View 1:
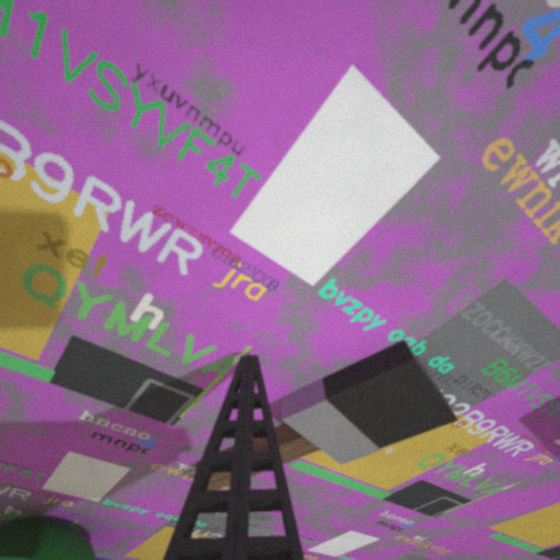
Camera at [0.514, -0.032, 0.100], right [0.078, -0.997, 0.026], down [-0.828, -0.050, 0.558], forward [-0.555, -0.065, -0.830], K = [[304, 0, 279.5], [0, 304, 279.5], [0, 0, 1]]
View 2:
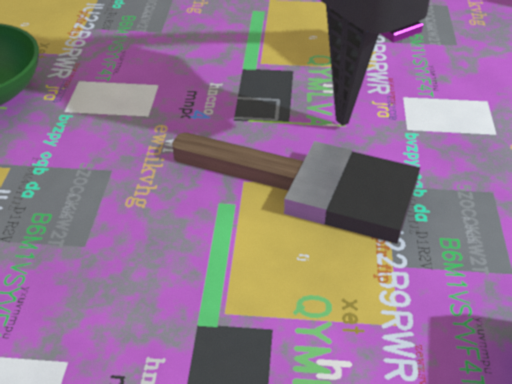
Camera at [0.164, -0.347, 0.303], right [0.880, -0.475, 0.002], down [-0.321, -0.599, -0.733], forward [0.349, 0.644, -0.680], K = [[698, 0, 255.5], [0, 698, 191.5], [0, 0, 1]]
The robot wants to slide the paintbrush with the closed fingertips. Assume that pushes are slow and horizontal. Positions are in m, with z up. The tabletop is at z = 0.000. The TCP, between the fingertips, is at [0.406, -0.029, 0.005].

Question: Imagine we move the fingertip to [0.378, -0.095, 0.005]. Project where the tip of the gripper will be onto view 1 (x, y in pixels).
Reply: [374, 399]

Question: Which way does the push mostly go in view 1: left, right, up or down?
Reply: right

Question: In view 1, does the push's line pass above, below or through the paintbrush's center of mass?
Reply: Above it

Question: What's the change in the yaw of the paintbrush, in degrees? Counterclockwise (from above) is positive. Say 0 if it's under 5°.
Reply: -21

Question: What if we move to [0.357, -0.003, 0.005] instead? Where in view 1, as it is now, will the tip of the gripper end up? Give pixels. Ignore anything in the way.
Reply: [199, 418]
